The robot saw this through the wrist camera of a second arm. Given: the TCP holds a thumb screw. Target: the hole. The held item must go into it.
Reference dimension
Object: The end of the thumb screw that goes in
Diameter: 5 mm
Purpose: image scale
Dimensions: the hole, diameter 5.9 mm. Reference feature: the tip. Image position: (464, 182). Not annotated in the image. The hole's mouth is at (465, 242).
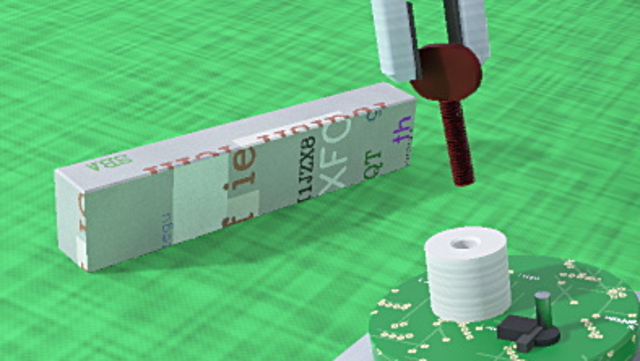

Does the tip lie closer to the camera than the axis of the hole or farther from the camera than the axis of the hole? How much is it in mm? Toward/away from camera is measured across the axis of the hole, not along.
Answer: 3.9 mm farther
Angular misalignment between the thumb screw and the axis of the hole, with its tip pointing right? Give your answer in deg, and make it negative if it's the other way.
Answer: 5
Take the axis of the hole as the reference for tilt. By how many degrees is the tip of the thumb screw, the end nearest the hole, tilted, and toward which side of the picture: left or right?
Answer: 5° to the right
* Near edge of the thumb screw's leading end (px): (465, 186)
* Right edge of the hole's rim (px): (478, 241)
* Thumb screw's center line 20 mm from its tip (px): (448, 96)
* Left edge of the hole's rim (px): (452, 243)
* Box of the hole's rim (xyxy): [452, 237, 478, 248]
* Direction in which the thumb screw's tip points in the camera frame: [0.20, 0.91, 0.37]
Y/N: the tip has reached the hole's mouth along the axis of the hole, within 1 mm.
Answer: No
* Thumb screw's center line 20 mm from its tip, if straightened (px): (456, 94)
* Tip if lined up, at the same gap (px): (459, 189)
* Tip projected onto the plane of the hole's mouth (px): (469, 235)
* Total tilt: 5°
